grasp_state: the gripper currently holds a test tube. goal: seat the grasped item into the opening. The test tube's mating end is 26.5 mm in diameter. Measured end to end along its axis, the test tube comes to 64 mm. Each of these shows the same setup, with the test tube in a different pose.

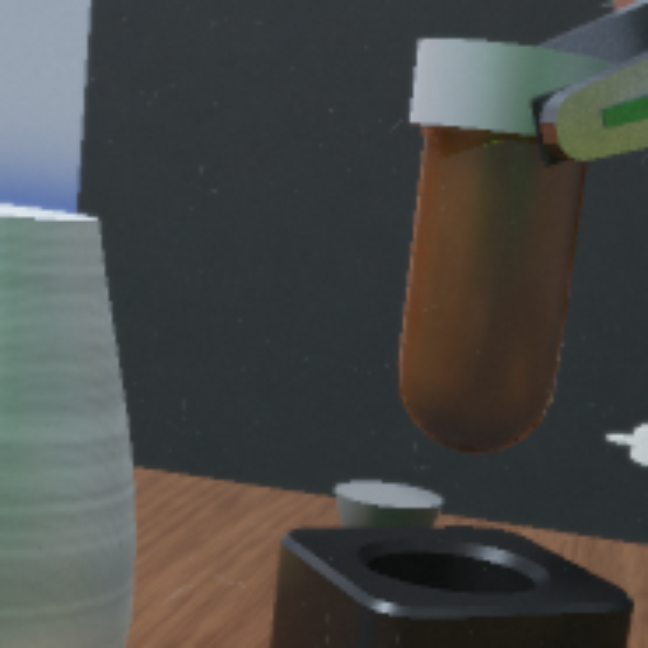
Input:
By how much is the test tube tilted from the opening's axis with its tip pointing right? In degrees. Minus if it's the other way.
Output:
0

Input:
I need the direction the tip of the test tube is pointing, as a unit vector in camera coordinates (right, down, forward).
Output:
[-0.12, 0.97, 0.21]

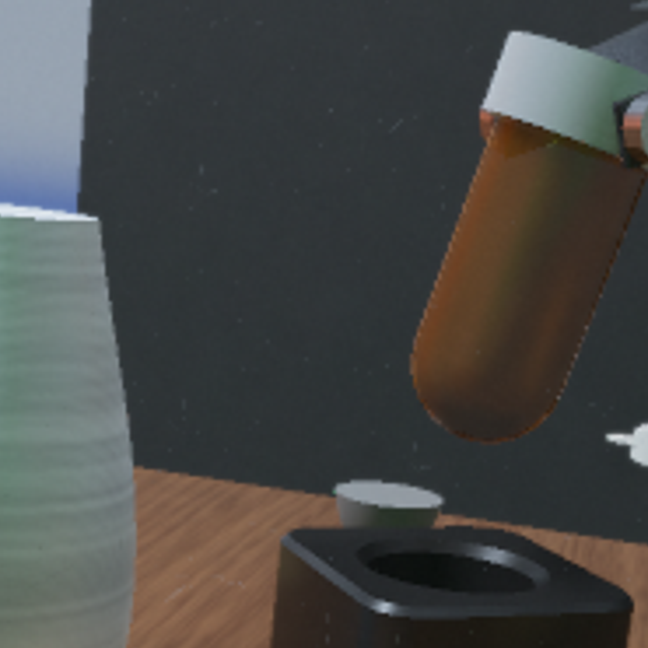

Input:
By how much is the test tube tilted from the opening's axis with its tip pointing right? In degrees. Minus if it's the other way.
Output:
-13

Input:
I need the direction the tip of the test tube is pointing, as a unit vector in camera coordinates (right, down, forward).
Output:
[-0.35, 0.92, 0.20]

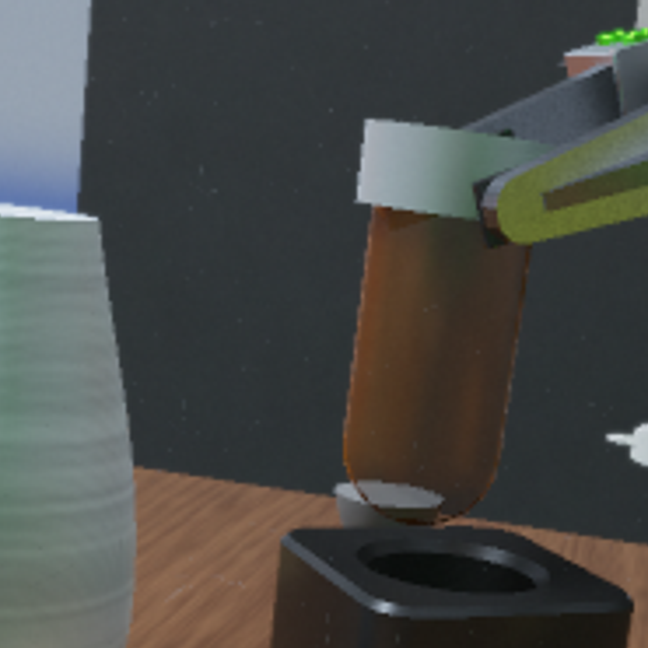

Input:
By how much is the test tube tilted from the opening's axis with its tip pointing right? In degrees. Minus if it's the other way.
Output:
-1

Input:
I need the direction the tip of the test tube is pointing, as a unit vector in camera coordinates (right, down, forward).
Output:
[-0.14, 0.97, 0.21]

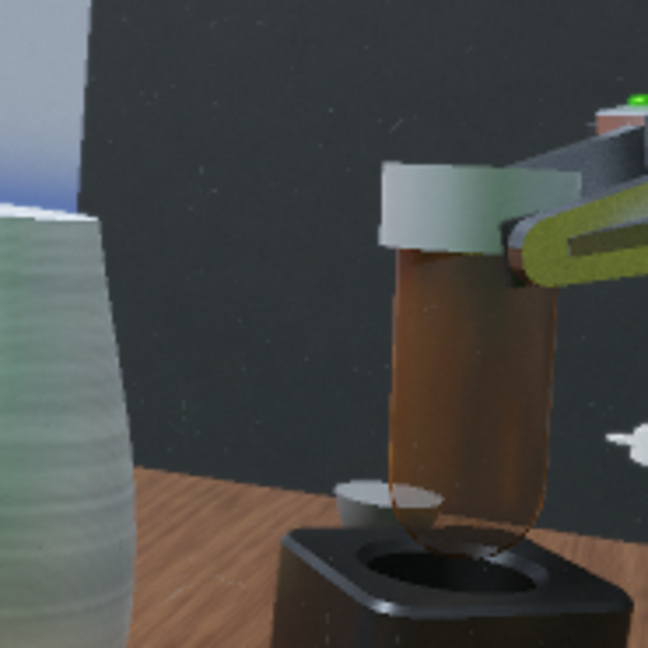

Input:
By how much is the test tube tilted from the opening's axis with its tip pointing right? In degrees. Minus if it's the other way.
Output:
+4

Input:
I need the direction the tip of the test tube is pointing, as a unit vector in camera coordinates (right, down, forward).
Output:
[-0.04, 0.98, 0.21]

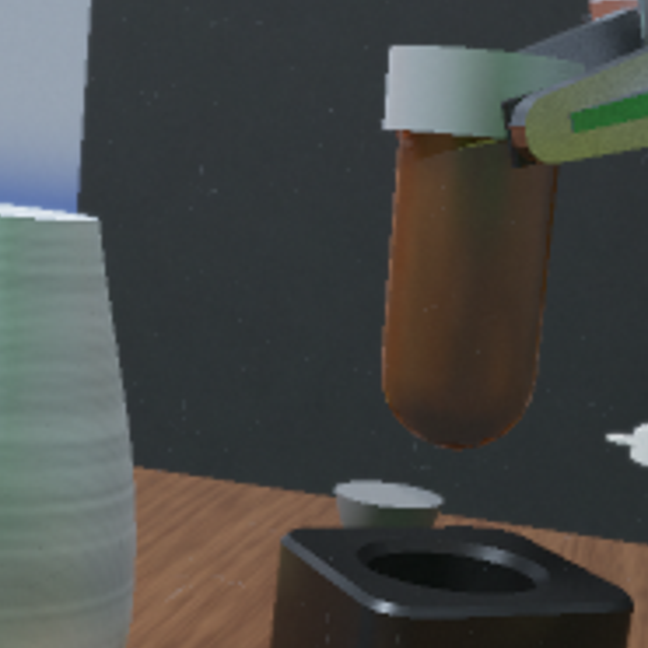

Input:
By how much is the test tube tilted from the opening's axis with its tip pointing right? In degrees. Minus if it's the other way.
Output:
+2

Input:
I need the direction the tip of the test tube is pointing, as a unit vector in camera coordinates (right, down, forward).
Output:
[-0.09, 0.97, 0.23]

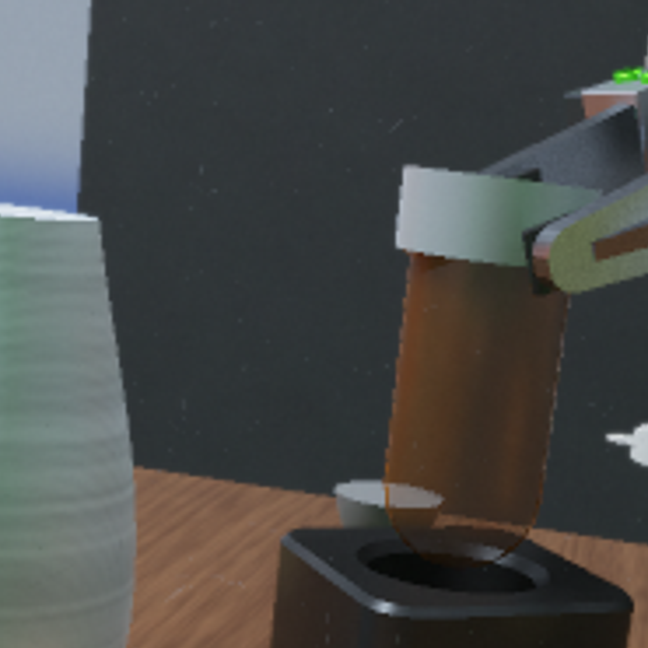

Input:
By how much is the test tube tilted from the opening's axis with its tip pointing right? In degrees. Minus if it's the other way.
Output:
0

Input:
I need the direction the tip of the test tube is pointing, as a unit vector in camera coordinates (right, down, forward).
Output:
[-0.12, 0.97, 0.21]
